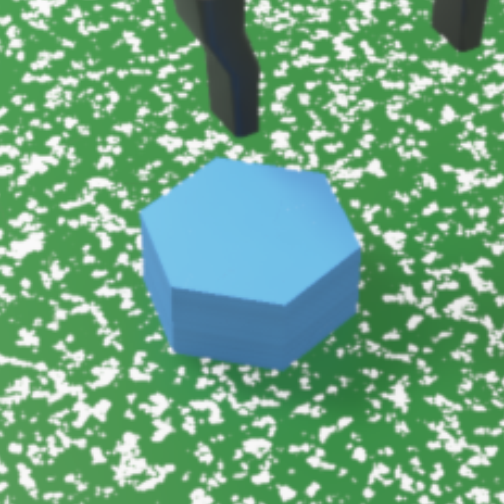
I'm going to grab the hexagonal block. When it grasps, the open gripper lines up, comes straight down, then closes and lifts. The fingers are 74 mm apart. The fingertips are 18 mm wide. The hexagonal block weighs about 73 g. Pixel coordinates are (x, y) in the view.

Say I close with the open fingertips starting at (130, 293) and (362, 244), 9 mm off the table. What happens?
It's held firmly, and lifts cleanly.
